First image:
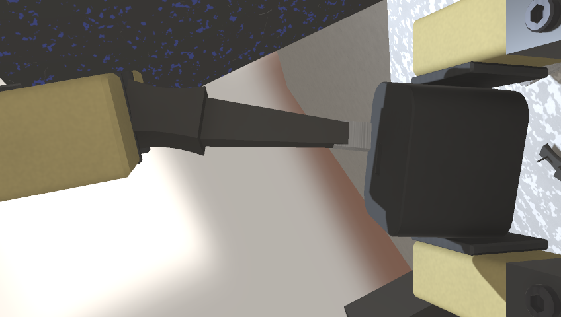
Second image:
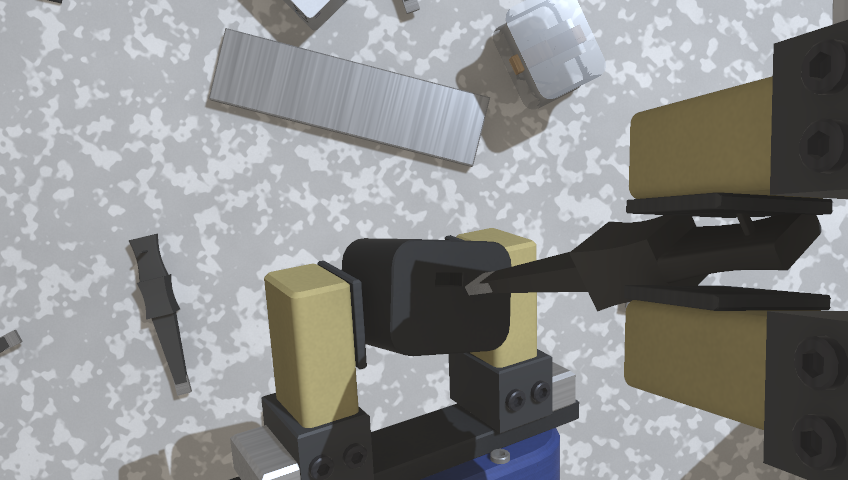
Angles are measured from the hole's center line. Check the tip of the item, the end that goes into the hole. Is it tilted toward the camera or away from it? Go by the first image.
Toward the camera
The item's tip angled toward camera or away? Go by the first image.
toward
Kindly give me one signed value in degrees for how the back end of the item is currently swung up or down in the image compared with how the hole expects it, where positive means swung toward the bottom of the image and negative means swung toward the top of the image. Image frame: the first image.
-2.8°
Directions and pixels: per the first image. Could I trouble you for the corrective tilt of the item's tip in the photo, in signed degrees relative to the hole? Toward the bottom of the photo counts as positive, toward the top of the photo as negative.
-2.8°
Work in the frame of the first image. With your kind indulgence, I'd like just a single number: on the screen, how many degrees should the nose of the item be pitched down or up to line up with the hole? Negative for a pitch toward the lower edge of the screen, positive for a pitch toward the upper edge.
+2.8°
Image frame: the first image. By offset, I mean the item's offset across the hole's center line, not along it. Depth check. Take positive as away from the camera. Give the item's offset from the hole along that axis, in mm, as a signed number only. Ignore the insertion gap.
-2
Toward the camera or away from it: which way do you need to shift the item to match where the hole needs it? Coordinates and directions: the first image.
Away
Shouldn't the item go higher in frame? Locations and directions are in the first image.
No
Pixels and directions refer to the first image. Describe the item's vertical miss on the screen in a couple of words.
Too far up
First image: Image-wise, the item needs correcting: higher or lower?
Lower
